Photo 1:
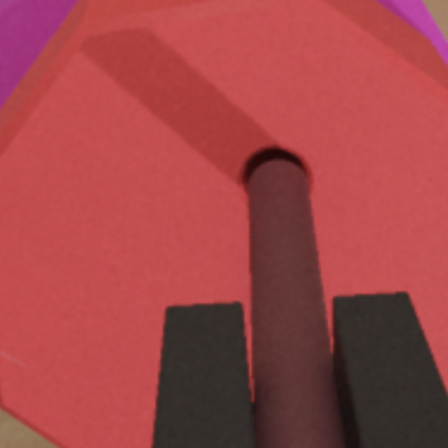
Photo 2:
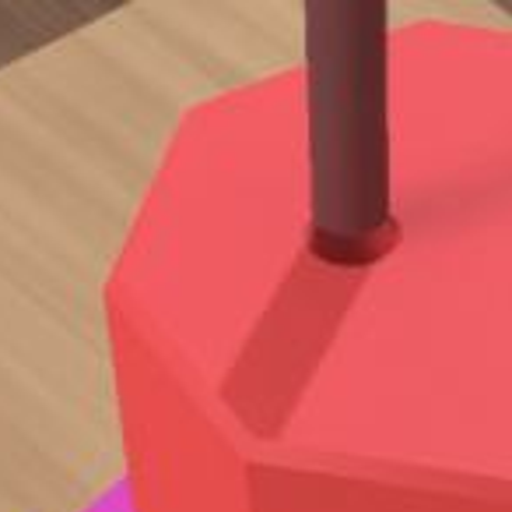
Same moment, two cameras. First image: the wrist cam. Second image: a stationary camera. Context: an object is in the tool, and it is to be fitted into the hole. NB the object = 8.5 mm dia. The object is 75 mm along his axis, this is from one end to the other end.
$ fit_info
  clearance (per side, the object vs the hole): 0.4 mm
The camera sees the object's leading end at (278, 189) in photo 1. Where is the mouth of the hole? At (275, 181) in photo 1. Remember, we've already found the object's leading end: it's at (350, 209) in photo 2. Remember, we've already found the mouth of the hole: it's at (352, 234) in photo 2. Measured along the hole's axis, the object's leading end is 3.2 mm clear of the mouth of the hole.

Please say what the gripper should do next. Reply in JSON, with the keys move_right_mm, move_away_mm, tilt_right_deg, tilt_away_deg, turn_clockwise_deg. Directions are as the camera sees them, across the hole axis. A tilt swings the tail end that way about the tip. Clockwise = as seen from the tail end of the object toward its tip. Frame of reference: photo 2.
{"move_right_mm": 0.1, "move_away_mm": -0.2, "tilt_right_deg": -2, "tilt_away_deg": 1, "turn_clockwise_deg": 0}

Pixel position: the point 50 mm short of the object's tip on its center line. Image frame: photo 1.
(292, 364)

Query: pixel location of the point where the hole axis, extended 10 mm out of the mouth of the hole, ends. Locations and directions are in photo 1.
(279, 206)

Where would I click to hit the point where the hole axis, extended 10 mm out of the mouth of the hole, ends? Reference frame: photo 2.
(348, 160)

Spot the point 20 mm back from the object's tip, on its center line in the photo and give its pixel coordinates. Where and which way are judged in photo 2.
(346, 58)

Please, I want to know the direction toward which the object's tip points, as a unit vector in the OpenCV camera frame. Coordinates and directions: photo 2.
[-0.07, 0.60, 0.79]

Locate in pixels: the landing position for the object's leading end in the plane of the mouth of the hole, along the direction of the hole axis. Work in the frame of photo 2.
(351, 233)

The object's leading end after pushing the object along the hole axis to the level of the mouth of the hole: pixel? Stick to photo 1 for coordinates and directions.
(277, 181)
